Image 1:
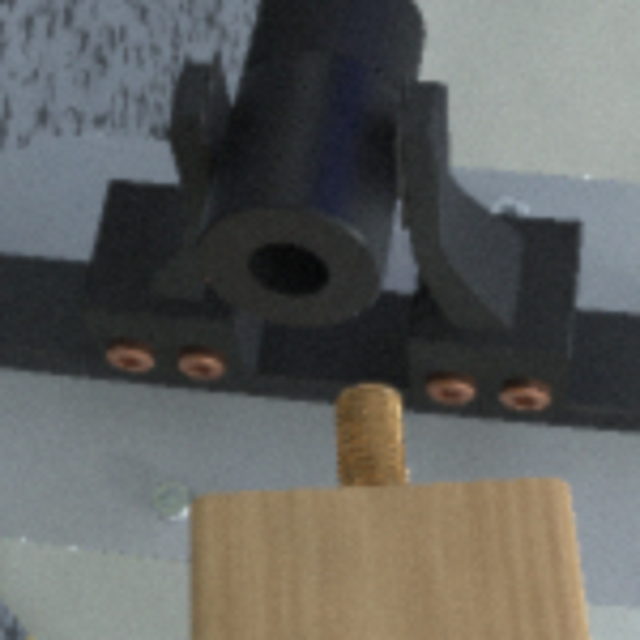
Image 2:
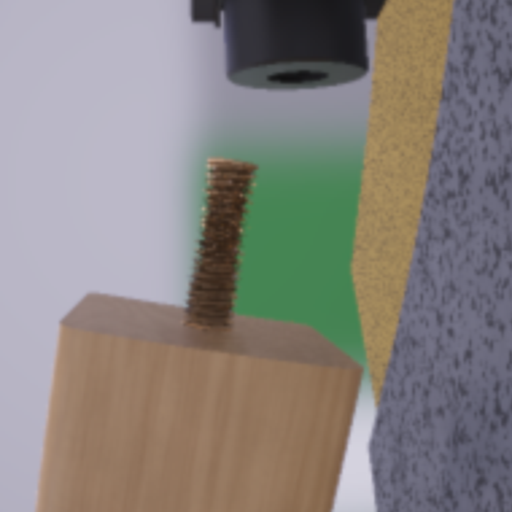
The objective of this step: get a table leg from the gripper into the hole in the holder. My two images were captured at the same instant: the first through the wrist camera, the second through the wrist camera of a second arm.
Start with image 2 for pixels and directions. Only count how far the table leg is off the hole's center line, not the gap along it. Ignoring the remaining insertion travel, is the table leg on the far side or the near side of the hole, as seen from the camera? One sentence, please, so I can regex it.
It is on the near side.
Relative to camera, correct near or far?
Far
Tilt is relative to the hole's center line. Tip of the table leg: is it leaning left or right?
Right.
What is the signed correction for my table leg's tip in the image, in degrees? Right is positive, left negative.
-11°
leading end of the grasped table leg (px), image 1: (367, 402)
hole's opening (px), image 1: (288, 269)
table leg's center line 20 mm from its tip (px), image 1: (381, 598)
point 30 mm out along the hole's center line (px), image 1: (228, 555)
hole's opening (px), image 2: (297, 77)
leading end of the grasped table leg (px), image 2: (233, 161)
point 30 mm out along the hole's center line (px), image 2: (306, 328)
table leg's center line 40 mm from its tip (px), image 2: (175, 503)
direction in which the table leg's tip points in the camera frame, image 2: [0.16, -0.99, 0.05]
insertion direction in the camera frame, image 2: [-0.03, -1.00, 0.06]
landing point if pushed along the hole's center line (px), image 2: (229, 70)
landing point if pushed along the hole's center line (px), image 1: (382, 310)
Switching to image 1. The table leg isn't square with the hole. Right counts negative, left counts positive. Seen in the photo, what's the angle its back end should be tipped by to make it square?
11°
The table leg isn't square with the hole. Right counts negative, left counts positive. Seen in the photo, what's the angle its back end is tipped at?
-11°
